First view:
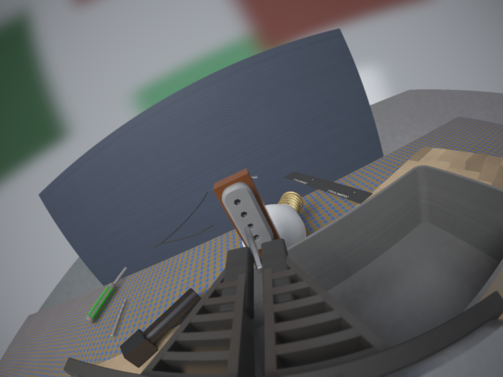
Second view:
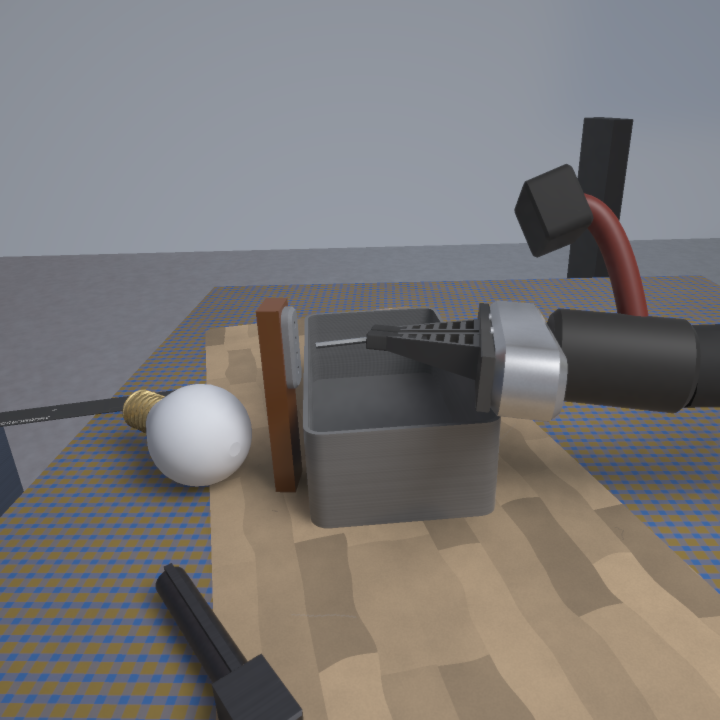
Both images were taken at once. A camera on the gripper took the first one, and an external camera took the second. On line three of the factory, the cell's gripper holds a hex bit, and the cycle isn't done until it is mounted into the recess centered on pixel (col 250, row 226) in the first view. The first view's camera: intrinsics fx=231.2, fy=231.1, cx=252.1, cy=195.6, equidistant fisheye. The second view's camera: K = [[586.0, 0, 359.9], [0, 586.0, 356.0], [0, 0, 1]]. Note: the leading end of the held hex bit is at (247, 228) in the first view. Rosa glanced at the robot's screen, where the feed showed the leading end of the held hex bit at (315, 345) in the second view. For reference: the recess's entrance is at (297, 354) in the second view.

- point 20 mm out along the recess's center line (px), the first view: (253, 245)
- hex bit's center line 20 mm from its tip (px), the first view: (252, 245)
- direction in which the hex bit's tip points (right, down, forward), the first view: [-0.15, -0.25, 0.96]
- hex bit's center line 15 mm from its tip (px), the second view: (343, 342)
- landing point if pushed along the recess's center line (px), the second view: (296, 345)
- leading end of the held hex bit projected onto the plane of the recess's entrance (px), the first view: (246, 219)
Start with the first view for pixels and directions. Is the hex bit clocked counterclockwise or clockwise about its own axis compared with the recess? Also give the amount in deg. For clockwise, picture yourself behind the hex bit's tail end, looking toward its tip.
Hard to tell from this view: somewhere between 43.0° clockwise and 2.0° clockwise. I'd look again from closer, or from another side.
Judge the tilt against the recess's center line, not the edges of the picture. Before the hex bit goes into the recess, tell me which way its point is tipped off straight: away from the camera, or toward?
Away
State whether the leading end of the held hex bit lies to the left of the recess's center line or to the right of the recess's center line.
left
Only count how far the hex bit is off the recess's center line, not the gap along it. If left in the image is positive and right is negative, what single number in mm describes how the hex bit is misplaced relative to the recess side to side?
+2.1 mm
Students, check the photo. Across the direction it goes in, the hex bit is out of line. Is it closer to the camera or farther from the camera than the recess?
Closer
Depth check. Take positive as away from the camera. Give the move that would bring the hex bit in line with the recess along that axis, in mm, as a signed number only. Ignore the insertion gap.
+5.0
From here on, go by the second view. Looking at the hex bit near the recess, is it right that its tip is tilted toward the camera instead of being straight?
Yes
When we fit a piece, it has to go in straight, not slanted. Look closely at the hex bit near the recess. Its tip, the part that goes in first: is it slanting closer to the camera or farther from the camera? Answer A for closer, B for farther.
A
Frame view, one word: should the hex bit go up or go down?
down
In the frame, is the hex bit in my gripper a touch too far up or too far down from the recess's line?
up
